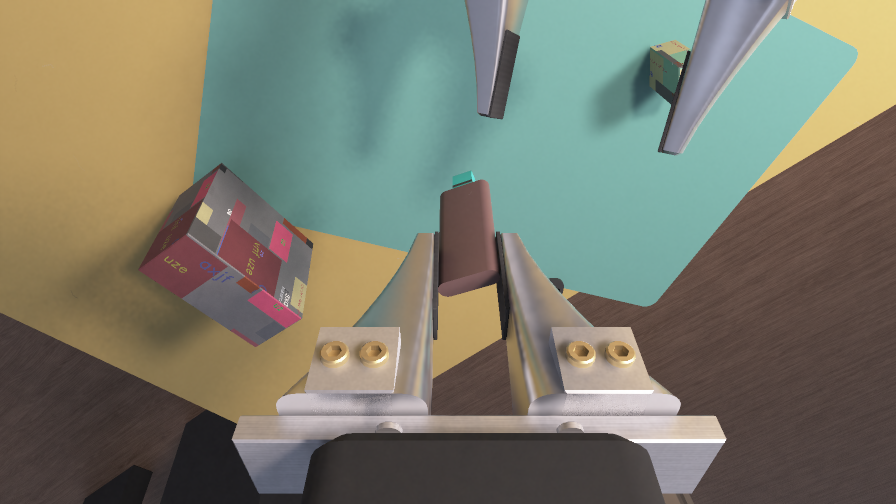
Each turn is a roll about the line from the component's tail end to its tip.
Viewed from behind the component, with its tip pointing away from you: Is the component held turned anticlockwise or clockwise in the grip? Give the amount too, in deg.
22 degrees anticlockwise

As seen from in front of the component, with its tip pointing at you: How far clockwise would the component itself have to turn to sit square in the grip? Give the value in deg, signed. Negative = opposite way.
-22
